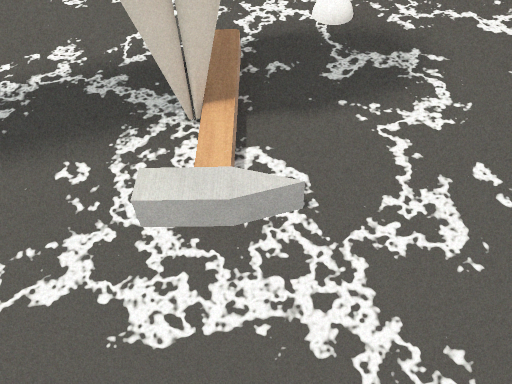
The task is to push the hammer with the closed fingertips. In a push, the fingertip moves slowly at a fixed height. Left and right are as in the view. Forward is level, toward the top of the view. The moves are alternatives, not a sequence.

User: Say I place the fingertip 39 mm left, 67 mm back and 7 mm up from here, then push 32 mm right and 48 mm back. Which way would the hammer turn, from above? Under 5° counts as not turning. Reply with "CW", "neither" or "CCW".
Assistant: CCW

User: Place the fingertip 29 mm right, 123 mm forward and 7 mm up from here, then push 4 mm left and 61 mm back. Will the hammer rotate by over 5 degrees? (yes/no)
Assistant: no
